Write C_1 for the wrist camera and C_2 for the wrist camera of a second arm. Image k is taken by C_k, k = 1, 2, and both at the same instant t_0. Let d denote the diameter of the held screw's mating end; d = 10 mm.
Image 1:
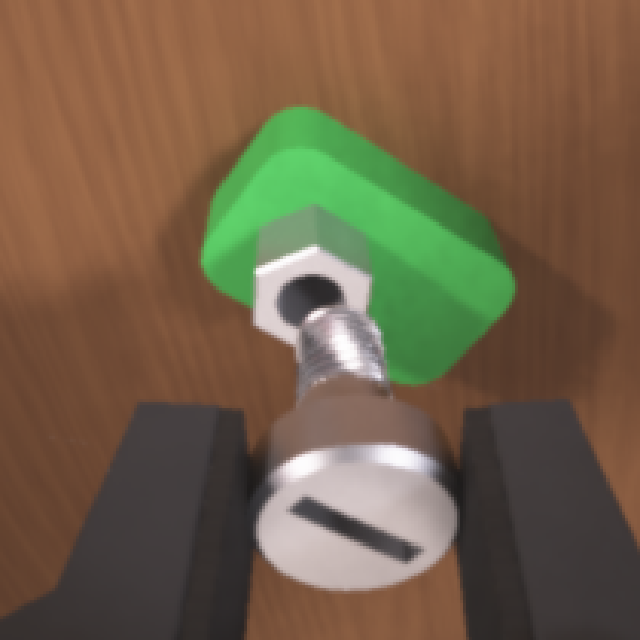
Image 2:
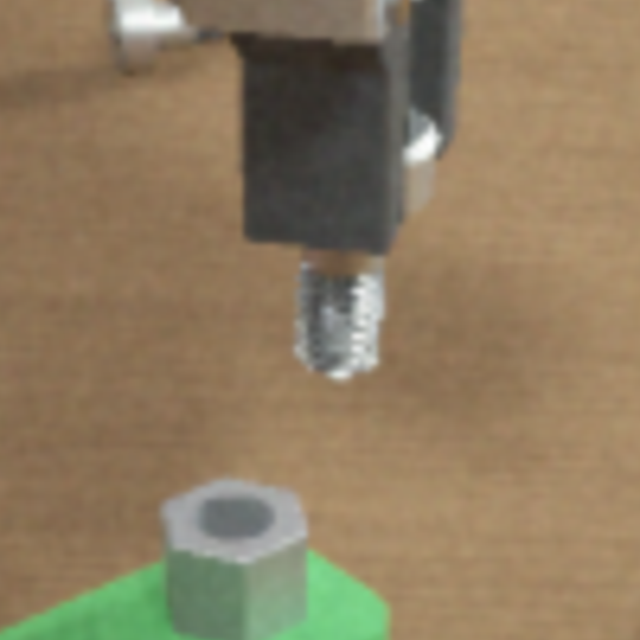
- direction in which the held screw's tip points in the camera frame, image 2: [-0.02, 0.82, 0.57]
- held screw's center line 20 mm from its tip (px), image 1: [350, 455]
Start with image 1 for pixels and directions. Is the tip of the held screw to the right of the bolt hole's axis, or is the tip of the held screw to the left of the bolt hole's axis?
right
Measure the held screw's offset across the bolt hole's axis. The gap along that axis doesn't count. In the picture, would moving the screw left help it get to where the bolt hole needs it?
Yes
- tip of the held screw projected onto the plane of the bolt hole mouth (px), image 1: [329, 224]
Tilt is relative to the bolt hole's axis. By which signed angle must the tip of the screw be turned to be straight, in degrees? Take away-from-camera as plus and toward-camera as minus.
-3°
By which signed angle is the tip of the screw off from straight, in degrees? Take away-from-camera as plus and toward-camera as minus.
+3°
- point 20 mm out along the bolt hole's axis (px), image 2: [231, 380]
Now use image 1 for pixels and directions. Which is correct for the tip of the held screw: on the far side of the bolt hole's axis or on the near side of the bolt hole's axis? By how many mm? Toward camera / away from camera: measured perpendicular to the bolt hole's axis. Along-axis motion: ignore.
13.8 mm to the near side
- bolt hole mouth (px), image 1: [311, 303]
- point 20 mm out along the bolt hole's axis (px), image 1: [314, 390]
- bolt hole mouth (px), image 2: [233, 517]
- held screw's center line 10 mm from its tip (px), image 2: [340, 282]
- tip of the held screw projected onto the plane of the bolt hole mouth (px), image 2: [334, 544]
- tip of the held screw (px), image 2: [335, 356]
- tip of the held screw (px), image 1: [338, 338]
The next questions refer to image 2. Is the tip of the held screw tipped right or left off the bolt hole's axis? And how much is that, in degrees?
3° left
